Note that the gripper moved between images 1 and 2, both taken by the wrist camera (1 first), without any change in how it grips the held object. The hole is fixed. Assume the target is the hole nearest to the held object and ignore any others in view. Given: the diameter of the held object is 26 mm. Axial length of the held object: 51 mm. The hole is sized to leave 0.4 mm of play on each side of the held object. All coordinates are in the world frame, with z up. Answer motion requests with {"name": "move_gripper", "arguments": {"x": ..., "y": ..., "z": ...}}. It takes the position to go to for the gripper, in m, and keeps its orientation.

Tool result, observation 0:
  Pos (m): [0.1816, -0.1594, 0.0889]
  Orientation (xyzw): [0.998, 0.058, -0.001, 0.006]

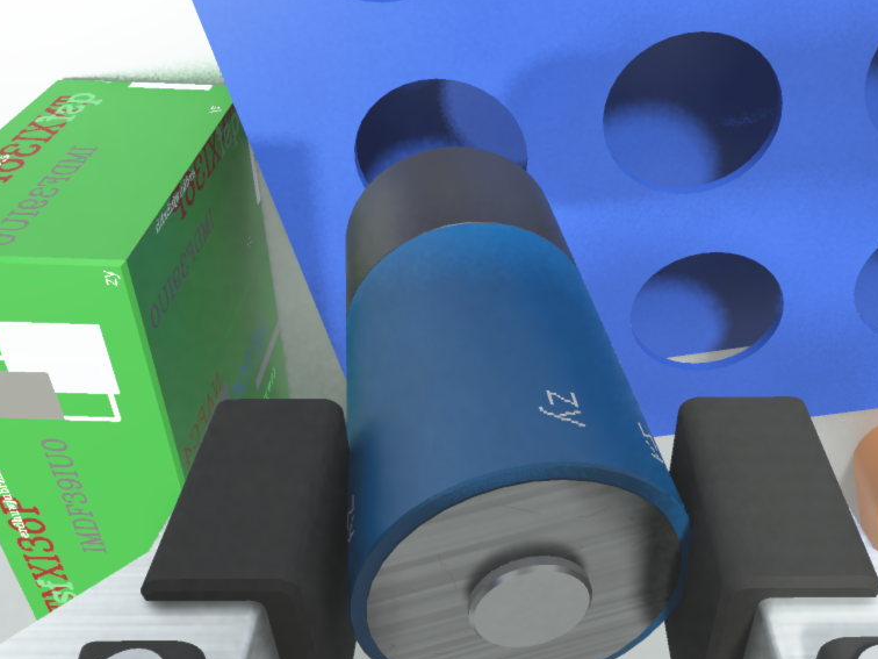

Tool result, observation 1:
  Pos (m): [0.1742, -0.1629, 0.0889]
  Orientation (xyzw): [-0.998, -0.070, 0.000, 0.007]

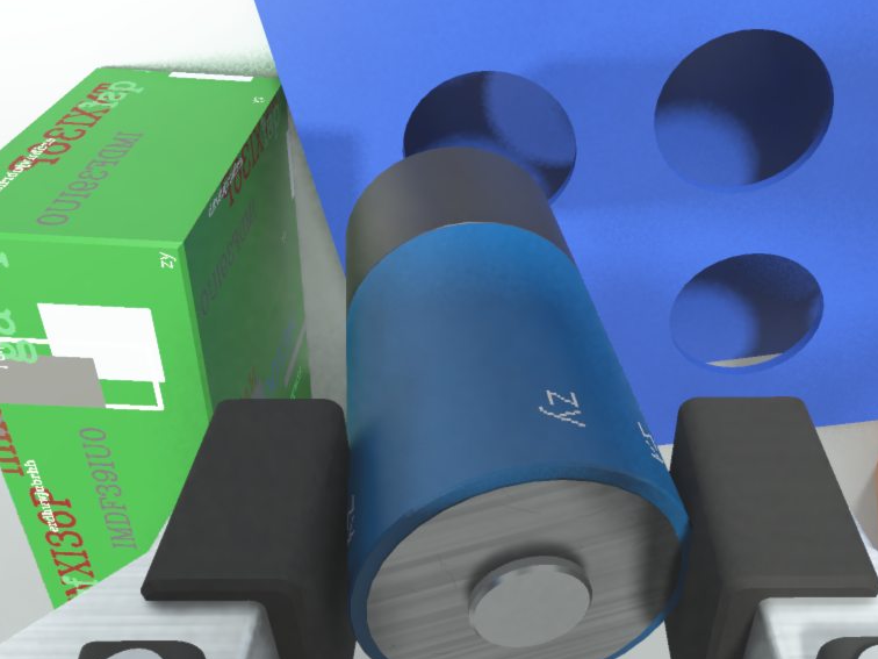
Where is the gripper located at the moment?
[0.1742, -0.1629, 0.0889]
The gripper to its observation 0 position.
{"name": "move_gripper", "arguments": {"x": 0.1816, "y": -0.1594, "z": 0.0889}}
